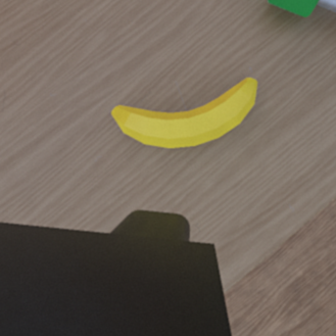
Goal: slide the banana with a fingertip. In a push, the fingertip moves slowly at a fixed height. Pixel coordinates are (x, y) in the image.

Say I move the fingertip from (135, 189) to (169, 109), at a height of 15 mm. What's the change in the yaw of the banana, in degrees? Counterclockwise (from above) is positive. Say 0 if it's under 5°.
-26

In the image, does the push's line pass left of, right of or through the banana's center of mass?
Left of it

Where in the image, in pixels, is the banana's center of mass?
(189, 120)
